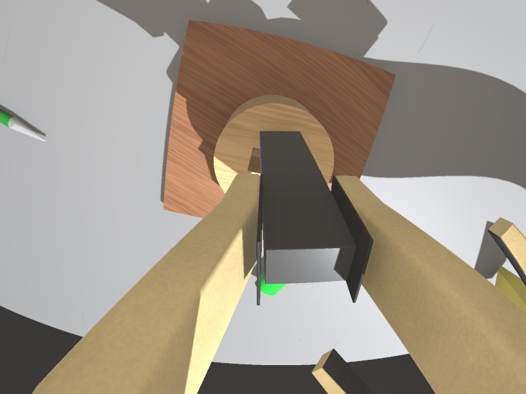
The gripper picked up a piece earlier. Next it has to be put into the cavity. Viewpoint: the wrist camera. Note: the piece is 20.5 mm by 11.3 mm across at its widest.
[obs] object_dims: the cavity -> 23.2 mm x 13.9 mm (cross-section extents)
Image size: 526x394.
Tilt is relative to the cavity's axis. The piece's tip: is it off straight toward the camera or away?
Toward, by 2.5°.
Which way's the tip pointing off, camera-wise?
Toward the camera.
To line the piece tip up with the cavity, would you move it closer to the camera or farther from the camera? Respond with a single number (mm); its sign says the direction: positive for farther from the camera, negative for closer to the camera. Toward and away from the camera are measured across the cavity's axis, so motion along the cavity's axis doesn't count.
12.2
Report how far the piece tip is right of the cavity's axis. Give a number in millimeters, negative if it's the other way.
6.2
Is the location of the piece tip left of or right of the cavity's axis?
Right
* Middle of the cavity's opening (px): (271, 163)
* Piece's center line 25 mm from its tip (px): (284, 159)
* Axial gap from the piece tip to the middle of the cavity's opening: 1.8 mm
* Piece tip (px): (279, 141)
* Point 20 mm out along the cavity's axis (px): (272, 178)
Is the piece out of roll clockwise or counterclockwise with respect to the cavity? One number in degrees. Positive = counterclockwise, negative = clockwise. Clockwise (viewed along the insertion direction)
12.7
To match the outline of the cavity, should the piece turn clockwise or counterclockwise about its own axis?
Clockwise
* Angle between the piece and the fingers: 5.1°
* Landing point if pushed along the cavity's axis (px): (279, 140)
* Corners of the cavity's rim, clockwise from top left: (252, 147), (295, 156), (288, 179), (247, 170)
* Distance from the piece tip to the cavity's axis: 13.7 mm
